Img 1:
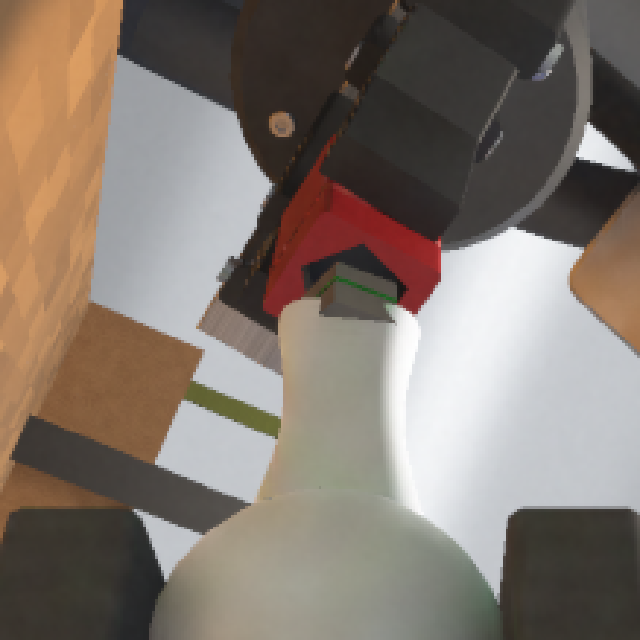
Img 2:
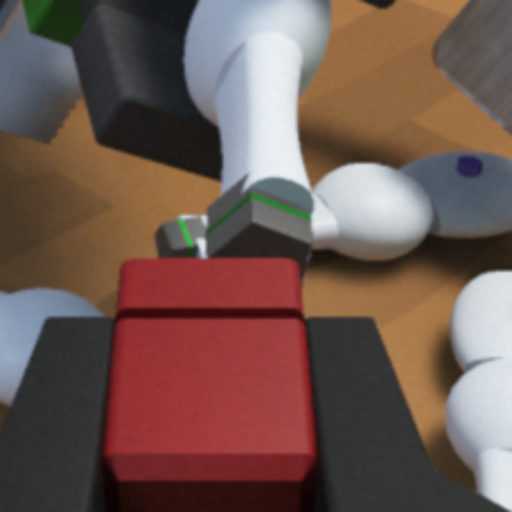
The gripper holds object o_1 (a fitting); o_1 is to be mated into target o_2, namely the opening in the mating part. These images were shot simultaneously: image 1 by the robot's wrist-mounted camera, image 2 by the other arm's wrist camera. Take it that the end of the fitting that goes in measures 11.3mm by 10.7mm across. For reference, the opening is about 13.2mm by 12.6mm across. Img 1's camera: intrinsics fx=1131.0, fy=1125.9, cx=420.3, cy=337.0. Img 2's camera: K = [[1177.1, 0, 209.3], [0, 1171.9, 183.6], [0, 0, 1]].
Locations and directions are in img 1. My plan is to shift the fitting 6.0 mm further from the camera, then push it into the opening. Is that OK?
Not yet. Roll the fitting 25° clockwise, as seen from its rear end. Then make that move, and guide it straight in.
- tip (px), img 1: [350, 305]
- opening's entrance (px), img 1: [351, 291]
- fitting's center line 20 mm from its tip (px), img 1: [343, 416]
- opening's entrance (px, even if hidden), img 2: [209, 328]
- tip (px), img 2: [262, 263]
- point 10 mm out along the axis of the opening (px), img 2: [209, 260]
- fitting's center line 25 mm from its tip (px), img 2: [258, 129]
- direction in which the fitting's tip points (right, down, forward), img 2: [-0.02, 0.59, -0.81]
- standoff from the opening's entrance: 12.5 mm
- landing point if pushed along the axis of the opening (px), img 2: [266, 348]
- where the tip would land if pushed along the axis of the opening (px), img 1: [355, 249]
